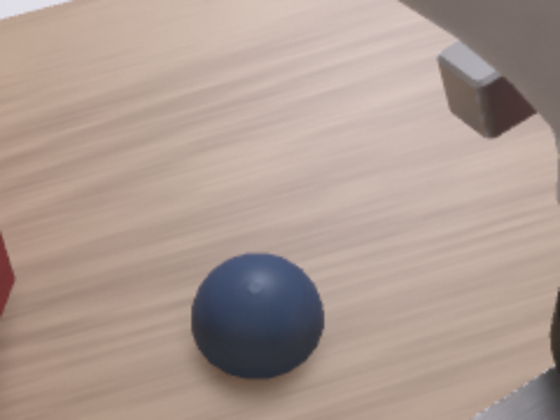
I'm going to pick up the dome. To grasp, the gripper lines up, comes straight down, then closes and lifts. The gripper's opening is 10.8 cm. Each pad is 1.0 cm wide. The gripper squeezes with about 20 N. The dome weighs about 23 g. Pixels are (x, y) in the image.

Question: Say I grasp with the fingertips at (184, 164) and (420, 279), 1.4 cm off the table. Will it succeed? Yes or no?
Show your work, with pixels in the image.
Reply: Way in: clear.
Between the pads: nothing. They close 1.3 cm to the side of it.
Answer: No
